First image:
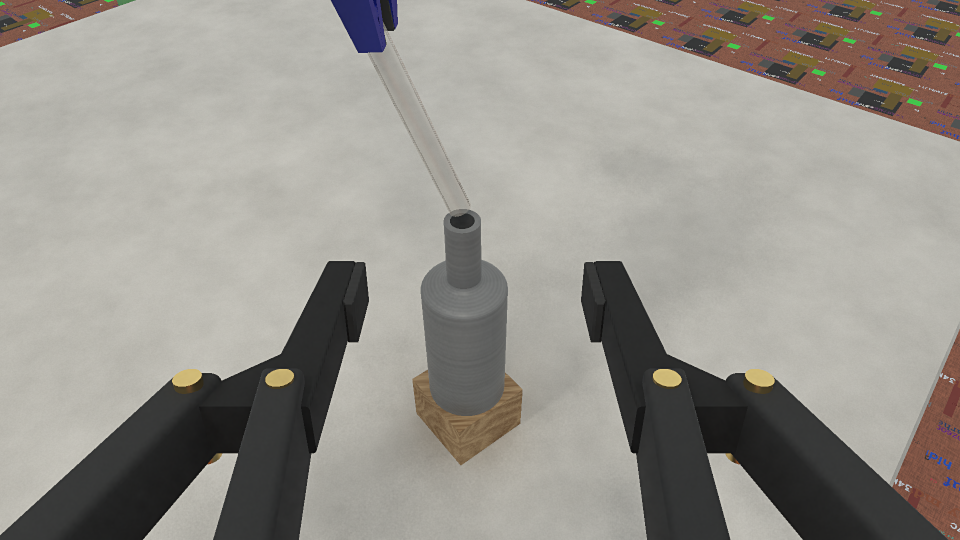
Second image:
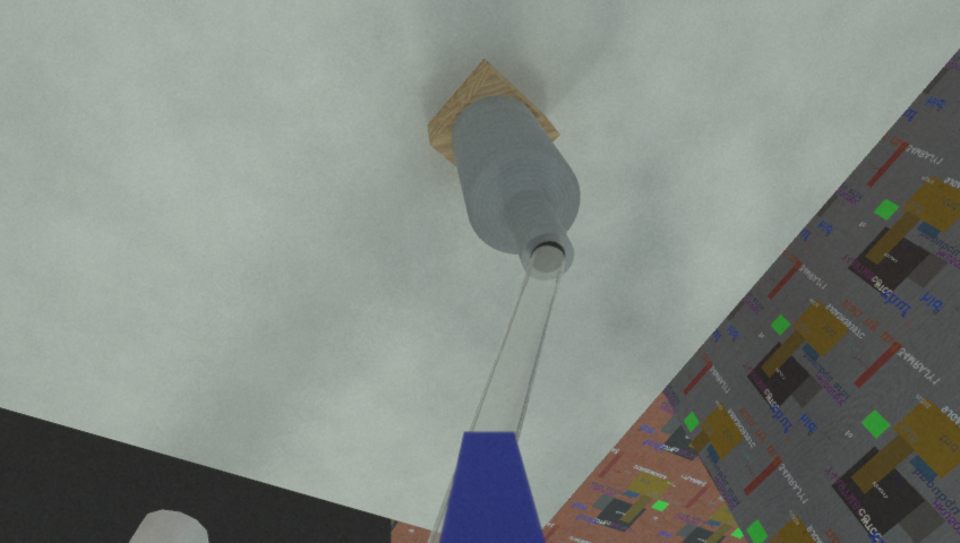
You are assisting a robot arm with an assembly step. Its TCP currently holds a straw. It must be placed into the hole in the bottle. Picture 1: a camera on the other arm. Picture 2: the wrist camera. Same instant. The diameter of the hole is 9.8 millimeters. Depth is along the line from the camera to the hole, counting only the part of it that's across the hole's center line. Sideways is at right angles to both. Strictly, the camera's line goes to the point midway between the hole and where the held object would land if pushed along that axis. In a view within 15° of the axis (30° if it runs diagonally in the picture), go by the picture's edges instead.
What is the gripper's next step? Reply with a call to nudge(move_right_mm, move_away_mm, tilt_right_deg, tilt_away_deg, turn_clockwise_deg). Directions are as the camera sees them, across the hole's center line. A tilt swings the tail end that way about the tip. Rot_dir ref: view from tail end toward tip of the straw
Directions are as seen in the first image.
nudge(0.7, -1.6, 20, -3, 0)
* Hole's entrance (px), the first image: x=462, y=220
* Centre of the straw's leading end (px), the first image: x=460, y=208
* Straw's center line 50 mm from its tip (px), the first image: x=406, y=100
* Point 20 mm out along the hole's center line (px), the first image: x=461, y=179
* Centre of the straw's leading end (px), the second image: x=548, y=260
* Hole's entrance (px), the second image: x=547, y=257
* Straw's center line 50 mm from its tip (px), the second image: x=510, y=382
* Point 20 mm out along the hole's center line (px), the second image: x=564, y=294
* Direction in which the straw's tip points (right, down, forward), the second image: [0.24, -0.50, 0.83]
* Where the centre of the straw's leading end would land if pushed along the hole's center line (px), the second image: x=544, y=252
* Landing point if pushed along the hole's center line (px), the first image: x=460, y=218
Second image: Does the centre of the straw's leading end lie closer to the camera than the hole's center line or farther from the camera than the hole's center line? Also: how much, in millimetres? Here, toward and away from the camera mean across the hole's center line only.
Closer, 2 mm
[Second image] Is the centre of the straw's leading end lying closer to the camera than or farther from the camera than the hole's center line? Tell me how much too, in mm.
Closer, 2 mm
